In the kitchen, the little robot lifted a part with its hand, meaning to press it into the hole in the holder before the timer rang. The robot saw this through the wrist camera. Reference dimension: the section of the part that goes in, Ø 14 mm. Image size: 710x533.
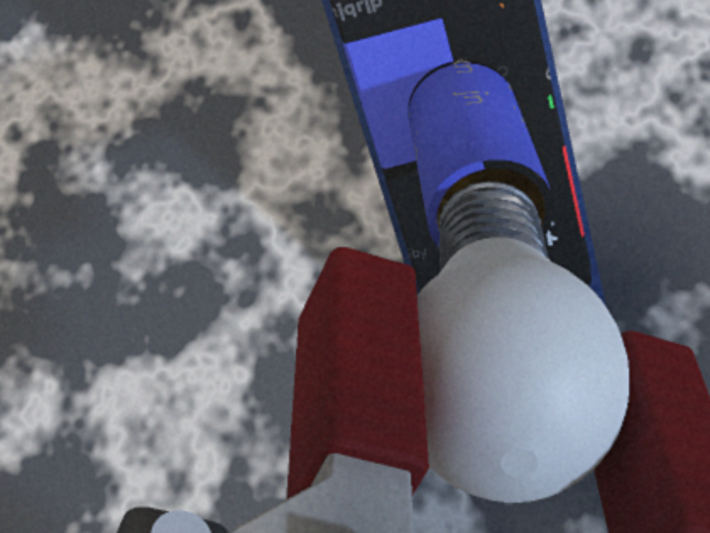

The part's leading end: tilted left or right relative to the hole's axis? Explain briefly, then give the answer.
Leading end at (488, 223)
30 mm back along its center line: (508, 373)
If it were straight, that would be at (532, 380)
The difference has a component of 21.3 px left
At about 9.13 px/mm, that's 21.3 / 9.13 = 2.3 mm
Its rear end leans asin(2.3 / 30) = 4° that way, so its leading end points right
Answer: Right
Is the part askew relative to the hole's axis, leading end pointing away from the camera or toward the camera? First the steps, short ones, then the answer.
If it were straight, the part would be seen about 36° from end-on
It's seen about 33° from end-on
Its rear end leans 36 - 33 = 3° toward the camera, so its leading end points away from the camera
Answer: Away
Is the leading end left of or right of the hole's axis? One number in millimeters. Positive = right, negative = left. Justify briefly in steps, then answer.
Leading end at (488, 223), hole at (491, 214)
Gap along the axis ≈ 0.8 mm
Pushed straight in, it lands at (488, 219)
Its miss has a component of 4.5 px left
Scale that way ≈ 7.35 px/mm
Offset = 4.5 / 7.35 = 0.6 mm
Answer: -0.6
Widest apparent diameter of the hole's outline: 109 px
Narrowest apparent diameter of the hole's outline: 90 px
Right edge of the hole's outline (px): (544, 200)
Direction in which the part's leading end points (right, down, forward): [0.01, -0.40, 0.92]
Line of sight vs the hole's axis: 36°
